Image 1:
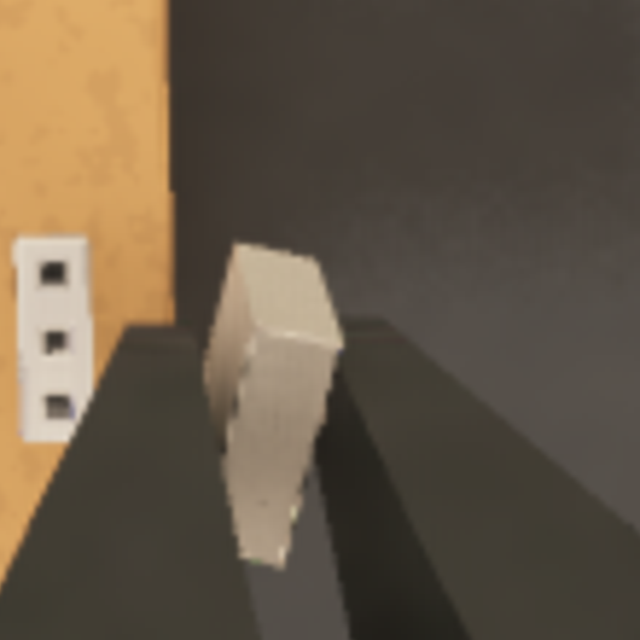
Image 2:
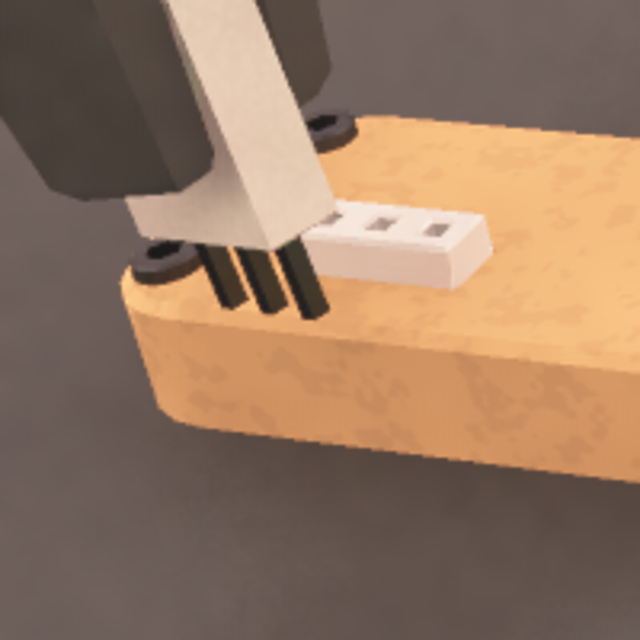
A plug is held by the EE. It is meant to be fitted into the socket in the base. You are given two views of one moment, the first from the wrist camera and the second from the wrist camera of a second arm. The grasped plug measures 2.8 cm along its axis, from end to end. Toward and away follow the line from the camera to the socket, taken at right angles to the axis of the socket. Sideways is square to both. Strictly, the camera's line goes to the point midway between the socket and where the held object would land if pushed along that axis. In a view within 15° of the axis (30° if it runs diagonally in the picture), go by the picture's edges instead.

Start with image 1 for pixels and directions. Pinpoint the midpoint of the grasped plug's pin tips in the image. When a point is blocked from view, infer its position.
(242, 324)

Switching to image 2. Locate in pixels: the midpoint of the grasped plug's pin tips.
(275, 309)

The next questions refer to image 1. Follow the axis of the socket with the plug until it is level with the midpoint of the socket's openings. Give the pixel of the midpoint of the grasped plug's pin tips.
(240, 322)

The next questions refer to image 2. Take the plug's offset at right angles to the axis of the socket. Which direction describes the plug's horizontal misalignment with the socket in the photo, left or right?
Left

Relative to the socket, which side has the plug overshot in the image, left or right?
Left

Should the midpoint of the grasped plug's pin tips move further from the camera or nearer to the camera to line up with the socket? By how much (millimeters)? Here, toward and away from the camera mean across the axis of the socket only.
Further, 11.2 mm

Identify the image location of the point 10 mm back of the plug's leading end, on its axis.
(227, 194)

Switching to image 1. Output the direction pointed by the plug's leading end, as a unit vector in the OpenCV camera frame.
[-0.01, -0.28, 0.96]

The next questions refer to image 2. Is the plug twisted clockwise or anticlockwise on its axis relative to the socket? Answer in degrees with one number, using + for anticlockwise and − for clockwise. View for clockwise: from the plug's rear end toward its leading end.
-14.6

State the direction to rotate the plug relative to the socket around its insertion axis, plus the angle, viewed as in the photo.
counterclockwise, 14.6°

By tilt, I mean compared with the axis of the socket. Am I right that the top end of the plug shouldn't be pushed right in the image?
No

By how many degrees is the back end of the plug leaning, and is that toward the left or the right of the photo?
5.5°, toward the left.

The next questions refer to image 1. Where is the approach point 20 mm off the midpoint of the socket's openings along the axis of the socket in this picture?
(64, 378)

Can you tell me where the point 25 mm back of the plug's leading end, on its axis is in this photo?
(265, 433)

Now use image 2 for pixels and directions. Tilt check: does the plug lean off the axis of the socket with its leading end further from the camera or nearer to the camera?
Nearer

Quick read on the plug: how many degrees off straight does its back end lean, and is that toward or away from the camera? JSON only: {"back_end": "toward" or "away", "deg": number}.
{"back_end": "away", "deg": 8.8}

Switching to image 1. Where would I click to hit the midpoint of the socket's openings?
(55, 341)

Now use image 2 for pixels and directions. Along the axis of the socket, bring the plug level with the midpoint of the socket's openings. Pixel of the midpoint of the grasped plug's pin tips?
(279, 322)

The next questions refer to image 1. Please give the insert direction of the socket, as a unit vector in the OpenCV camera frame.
[-0.06, -0.11, 0.99]

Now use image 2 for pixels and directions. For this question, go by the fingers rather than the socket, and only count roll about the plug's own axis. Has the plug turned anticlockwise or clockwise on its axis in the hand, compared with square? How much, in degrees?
Clockwise, 14.6°

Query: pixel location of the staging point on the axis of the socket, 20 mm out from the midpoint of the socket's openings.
(322, 5)

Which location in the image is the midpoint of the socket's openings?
(380, 221)
